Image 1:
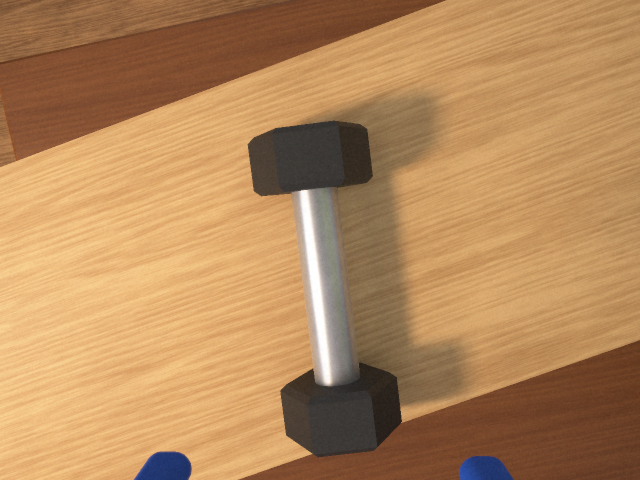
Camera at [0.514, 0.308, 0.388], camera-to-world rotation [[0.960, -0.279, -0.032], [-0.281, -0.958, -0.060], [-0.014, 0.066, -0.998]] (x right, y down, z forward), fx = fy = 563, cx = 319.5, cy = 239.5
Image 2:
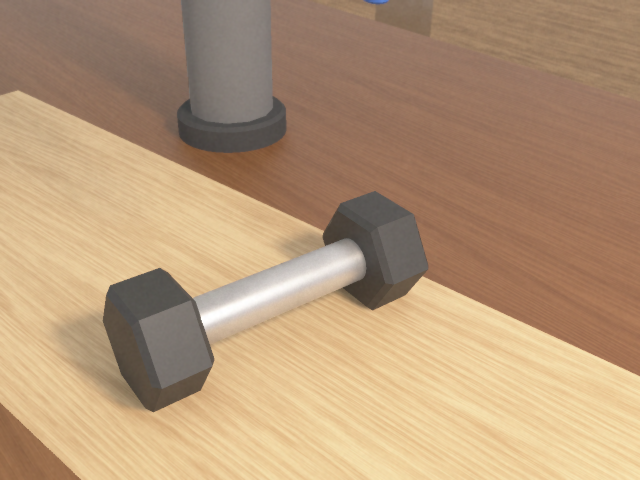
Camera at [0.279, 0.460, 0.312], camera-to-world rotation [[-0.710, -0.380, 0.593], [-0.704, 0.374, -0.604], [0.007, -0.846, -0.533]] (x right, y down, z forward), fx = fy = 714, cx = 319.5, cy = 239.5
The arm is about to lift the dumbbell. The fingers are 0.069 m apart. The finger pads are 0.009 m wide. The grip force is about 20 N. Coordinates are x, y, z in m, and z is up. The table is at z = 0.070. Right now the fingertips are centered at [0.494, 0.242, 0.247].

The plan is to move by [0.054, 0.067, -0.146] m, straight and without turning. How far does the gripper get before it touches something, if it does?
About 0.150 m

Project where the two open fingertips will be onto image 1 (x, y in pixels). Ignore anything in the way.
[324, 181] and [460, 182]

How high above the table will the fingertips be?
0.030 m

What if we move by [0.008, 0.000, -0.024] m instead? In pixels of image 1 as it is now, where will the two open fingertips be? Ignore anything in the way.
[236, 423] and [464, 426]

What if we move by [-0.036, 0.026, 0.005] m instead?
[20, 418] and [294, 422]

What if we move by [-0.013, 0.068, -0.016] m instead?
[92, 226] and [336, 229]

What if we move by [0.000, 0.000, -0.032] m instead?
[216, 419] and [434, 422]
